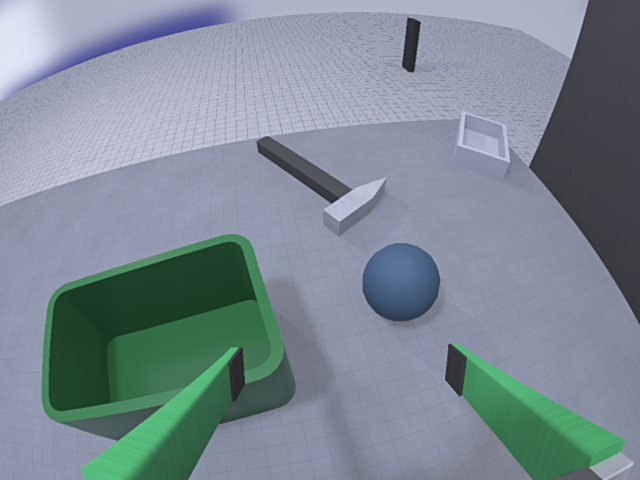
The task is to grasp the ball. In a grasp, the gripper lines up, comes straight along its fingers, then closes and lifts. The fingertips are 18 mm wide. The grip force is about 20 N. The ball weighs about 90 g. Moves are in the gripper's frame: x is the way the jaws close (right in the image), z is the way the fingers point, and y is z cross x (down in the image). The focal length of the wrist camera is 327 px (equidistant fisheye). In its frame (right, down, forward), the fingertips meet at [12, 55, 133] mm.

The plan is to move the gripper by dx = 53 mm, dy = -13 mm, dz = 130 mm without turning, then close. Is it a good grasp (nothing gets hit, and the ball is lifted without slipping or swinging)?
Yes.

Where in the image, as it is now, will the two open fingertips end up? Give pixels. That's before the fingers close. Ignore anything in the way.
[345, 290] and [450, 287]

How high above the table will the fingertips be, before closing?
33 mm
